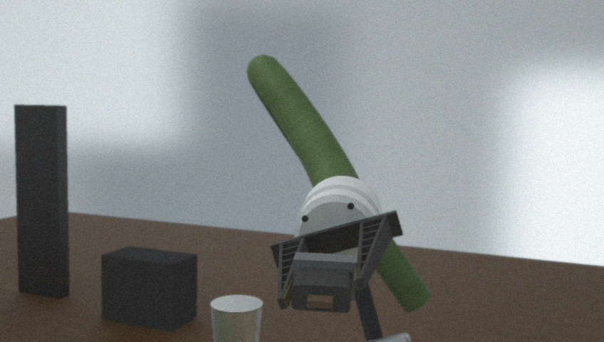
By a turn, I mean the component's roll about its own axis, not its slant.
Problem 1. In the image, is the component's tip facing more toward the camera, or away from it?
toward
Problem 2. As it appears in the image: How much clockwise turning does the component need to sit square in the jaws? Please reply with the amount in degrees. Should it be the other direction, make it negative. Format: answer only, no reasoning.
-19
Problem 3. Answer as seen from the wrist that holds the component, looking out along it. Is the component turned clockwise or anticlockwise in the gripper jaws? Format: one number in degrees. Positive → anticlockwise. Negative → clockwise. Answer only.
19
